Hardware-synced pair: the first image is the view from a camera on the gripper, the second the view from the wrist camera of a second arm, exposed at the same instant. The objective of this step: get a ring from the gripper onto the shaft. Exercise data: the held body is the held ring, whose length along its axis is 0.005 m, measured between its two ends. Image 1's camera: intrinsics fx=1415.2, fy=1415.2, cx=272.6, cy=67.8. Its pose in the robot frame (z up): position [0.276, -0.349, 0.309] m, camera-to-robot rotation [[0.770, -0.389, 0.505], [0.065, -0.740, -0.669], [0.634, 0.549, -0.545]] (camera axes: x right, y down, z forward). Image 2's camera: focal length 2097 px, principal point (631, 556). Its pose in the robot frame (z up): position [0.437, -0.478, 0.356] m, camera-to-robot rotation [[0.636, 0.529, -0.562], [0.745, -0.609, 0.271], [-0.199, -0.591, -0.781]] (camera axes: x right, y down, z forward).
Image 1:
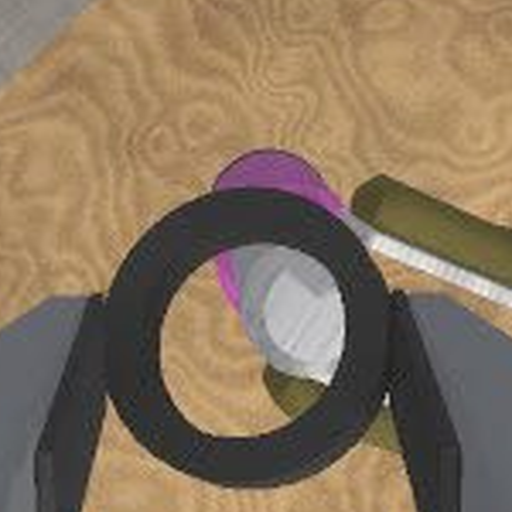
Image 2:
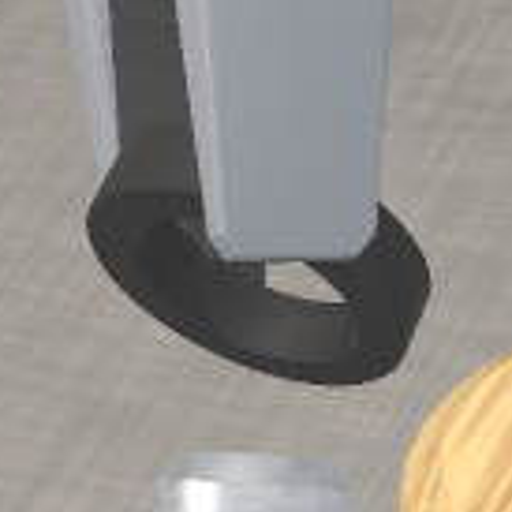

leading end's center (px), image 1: (256, 342)
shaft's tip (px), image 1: (315, 311)
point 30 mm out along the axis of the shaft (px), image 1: (355, 398)
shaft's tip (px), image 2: (259, 454)
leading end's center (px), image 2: (244, 293)
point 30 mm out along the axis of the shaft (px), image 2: (284, 15)
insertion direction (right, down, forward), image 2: [-0.06, 1.00, 0.03]
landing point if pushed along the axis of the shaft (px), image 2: (235, 453)
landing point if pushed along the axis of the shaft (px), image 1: (250, 314)
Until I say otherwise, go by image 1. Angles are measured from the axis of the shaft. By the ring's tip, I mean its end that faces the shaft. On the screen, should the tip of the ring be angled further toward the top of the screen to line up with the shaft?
Yes
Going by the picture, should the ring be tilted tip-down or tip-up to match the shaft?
tip-up
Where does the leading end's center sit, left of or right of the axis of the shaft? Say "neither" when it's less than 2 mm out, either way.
left
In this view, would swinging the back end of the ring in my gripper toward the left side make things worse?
Yes
